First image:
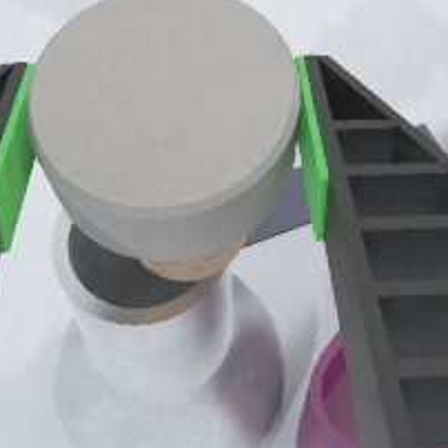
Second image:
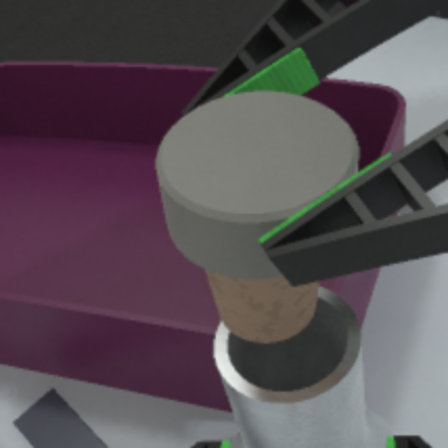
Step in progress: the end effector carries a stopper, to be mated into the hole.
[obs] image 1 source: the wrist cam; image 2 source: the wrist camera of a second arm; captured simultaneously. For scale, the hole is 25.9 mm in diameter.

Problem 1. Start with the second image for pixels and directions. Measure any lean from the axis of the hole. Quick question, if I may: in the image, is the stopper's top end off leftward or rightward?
It is off 5° rightward.
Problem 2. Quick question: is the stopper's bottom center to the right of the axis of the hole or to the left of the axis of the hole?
Left
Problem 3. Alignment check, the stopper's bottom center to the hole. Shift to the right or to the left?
Right
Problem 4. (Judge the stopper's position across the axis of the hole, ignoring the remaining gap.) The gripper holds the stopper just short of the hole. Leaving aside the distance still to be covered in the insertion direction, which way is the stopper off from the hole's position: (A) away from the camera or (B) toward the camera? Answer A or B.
A
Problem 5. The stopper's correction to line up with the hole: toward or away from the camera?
Toward
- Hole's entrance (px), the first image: x=142, y=236
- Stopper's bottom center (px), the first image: x=188, y=221
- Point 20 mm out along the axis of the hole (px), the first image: x=130, y=178
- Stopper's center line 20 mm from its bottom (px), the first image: x=178, y=169
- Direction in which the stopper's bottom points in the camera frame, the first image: [0.02, 0.56, 0.83]
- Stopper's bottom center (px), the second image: x=266, y=303
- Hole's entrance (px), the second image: x=287, y=339
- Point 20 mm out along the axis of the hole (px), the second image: x=276, y=279
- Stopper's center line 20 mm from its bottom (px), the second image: x=262, y=239
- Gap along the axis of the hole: 3.8 mm
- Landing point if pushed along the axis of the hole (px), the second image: x=269, y=313
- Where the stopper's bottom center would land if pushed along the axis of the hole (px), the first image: x=189, y=231
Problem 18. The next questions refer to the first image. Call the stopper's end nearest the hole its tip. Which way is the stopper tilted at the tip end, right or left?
Right
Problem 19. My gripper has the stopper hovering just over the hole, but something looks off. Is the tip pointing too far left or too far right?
Too far right.
